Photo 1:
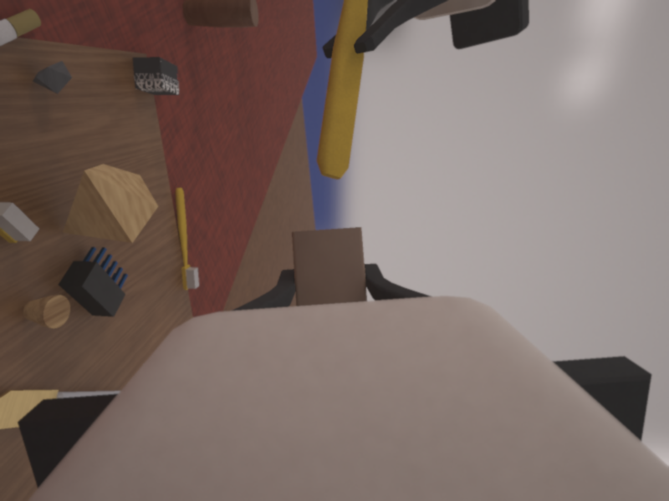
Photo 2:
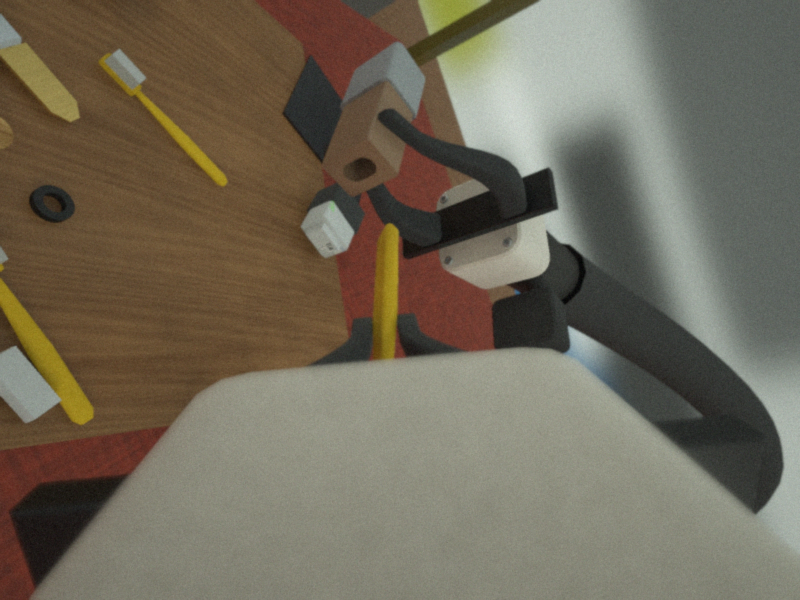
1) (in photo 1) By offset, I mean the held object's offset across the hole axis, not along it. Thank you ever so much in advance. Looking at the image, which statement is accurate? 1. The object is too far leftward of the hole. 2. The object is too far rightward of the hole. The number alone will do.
2

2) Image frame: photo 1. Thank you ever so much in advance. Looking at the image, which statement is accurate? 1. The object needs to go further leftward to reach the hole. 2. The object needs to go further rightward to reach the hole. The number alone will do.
1

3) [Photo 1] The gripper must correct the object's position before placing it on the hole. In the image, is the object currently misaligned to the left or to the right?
To the right

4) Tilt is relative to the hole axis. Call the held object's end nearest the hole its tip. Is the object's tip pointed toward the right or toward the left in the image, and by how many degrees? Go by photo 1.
Toward the left, 11.9°

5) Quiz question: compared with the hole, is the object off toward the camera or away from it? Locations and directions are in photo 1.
Toward it

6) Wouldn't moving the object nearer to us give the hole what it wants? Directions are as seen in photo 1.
No
